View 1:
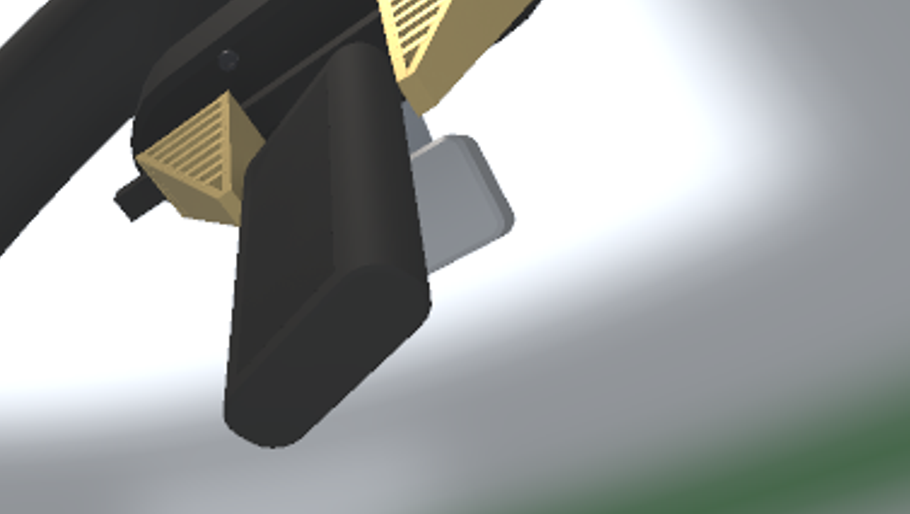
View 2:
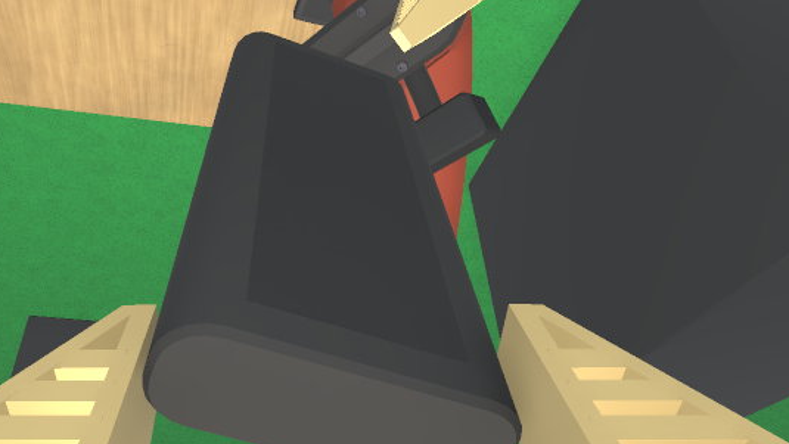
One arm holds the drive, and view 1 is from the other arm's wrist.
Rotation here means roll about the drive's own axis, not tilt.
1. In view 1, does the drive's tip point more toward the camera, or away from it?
Toward

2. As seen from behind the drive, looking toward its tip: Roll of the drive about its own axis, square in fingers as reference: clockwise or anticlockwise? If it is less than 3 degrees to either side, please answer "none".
Clockwise

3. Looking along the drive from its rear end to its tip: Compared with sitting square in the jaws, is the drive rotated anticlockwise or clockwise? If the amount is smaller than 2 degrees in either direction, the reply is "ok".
Clockwise
